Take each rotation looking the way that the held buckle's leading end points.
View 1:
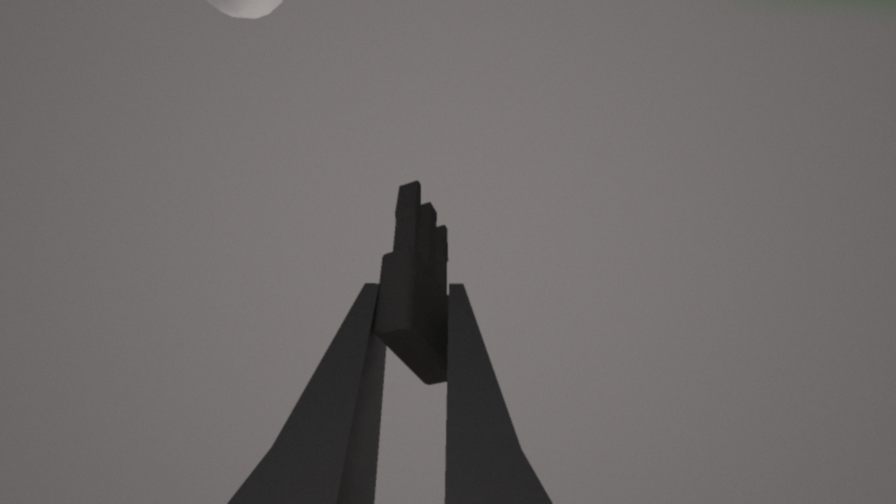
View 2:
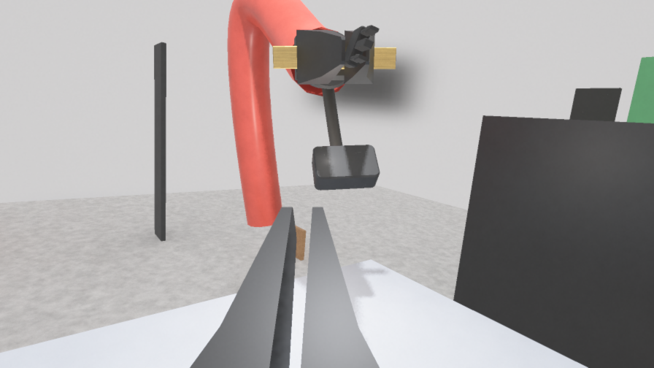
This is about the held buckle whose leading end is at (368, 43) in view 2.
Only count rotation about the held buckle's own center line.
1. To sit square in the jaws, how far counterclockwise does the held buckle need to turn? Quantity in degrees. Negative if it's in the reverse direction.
-22
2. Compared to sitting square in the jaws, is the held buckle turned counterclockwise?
yes
